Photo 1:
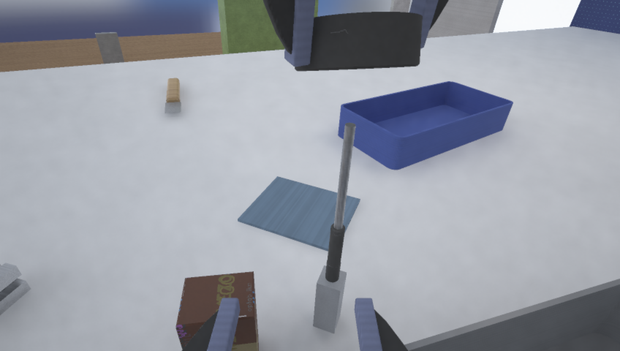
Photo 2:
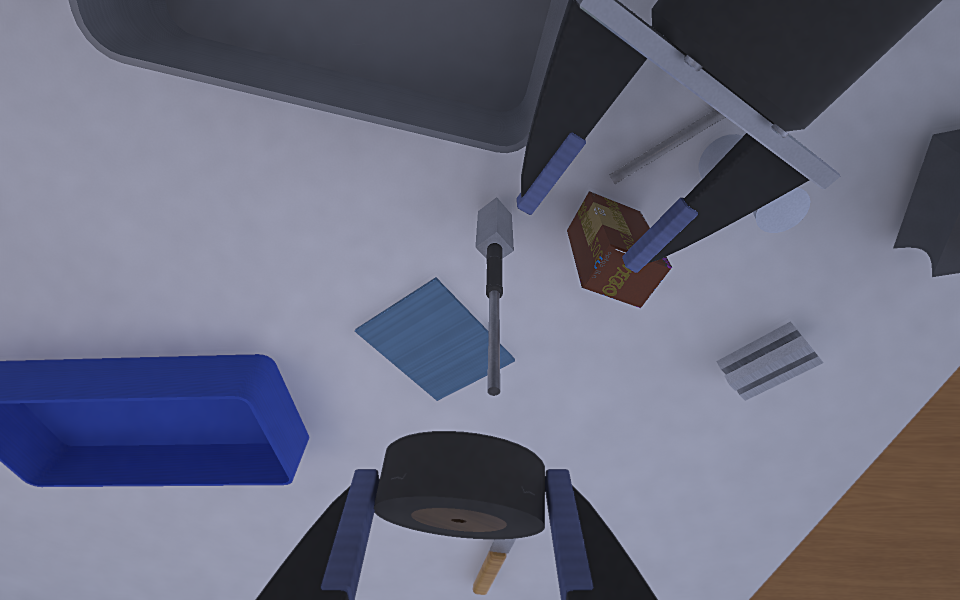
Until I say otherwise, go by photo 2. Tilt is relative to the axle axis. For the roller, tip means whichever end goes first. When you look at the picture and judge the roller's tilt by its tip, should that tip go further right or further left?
The tip should go further left.
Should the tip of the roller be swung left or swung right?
It should be swung left.
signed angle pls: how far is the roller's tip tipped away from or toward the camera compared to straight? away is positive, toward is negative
-16°
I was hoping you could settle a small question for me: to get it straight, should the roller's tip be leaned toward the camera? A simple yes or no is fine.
No
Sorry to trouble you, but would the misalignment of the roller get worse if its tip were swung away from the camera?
No
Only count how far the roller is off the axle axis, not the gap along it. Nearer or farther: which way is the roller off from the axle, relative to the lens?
Farther
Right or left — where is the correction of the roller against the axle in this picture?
Right
